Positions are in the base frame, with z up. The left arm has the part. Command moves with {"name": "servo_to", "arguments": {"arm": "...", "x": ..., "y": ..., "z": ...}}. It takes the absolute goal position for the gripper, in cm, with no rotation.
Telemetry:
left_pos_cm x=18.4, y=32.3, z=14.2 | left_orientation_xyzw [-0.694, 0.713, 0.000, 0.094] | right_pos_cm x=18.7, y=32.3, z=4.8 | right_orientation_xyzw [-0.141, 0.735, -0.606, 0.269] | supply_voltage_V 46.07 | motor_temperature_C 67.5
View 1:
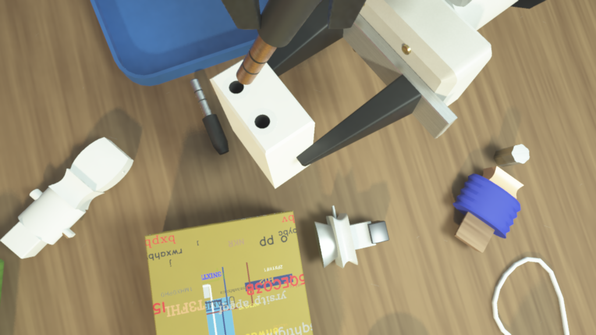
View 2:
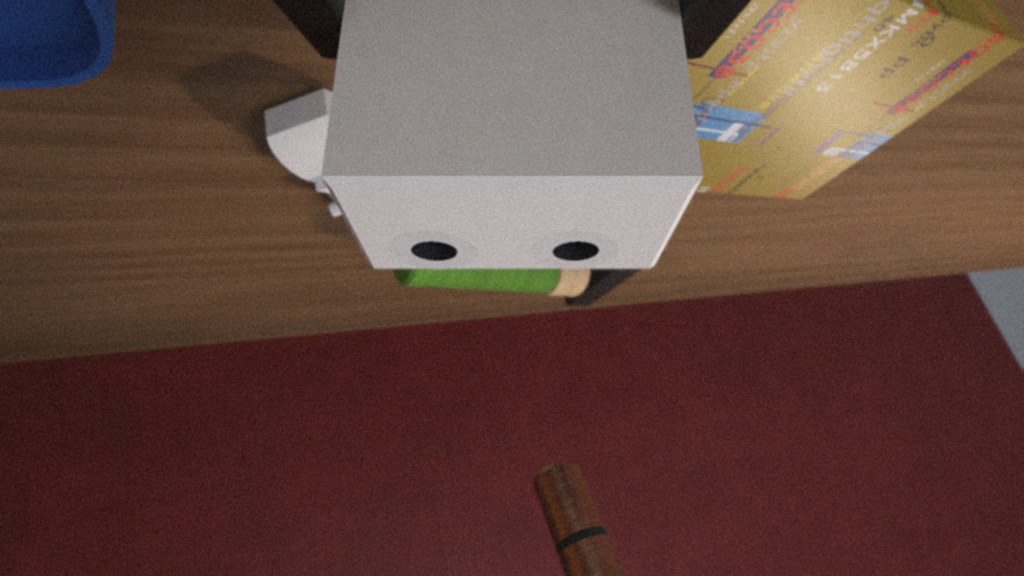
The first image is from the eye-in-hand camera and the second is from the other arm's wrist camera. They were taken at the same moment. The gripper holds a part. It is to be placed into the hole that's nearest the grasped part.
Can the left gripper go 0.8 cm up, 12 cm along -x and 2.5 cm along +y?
{"name": "servo_to", "arguments": {"arm": "left", "x": 6.4, "y": 34.8, "z": 15.0}}
